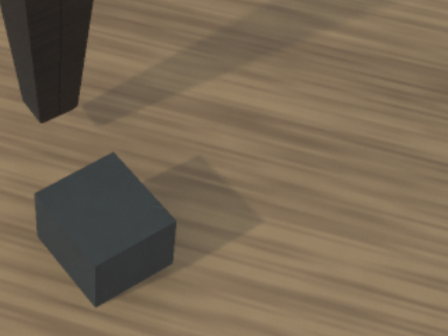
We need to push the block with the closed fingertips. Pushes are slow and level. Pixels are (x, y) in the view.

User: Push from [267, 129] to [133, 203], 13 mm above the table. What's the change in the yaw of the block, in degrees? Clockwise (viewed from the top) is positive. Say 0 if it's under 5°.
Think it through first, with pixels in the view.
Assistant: In the view, it goes mostly left.
The center of mass is at [104, 228]. Projected to the push's height, it's at [104, 219].
The push's line passes through the center of mass.
Pushing left, through the center of mass, slides it with almost no turn.
Answer: 0
